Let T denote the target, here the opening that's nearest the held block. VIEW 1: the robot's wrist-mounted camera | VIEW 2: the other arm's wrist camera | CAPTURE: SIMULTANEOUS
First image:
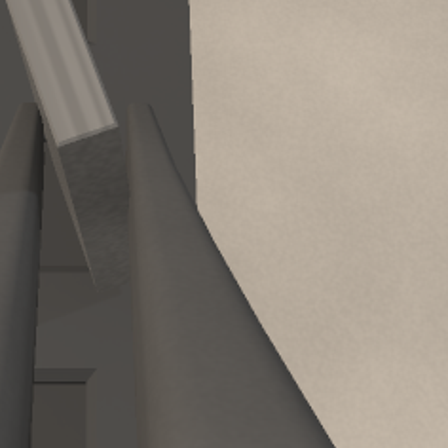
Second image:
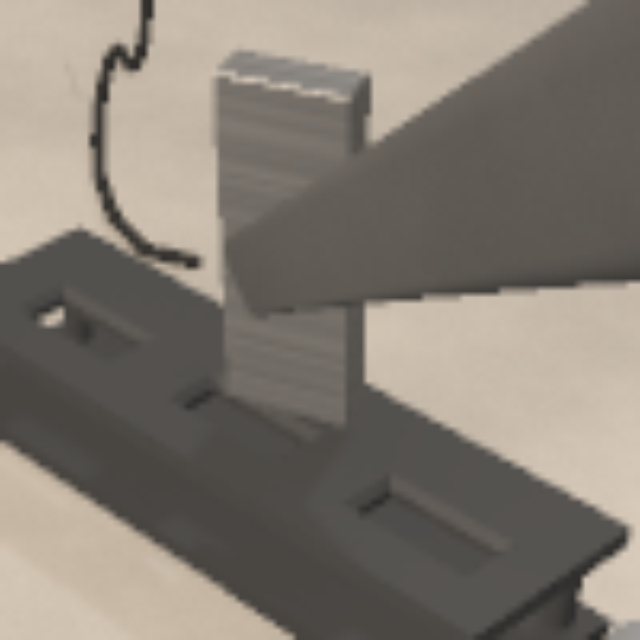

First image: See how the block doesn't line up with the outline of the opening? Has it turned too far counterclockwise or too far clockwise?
counterclockwise
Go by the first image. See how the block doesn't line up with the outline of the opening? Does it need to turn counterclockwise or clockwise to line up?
clockwise
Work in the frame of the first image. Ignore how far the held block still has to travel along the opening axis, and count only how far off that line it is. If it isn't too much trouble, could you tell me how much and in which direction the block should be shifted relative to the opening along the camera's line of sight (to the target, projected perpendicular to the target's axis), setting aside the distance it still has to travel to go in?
5.3 mm away from the camera
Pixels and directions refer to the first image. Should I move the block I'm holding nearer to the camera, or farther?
I should move it farther.
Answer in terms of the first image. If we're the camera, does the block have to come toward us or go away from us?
away from us
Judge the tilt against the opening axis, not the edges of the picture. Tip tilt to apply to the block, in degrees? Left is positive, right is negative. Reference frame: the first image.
+5°
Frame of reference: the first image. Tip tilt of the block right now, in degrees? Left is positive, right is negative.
-5°
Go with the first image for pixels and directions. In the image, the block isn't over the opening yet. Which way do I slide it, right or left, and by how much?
Left, 5.4 mm
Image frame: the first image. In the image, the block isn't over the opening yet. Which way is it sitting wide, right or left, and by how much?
Right, 5.4 mm
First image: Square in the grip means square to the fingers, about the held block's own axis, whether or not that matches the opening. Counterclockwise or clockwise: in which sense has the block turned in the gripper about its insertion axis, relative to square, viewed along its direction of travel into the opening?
Counterclockwise
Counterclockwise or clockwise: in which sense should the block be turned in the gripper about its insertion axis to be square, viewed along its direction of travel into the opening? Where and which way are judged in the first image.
Clockwise
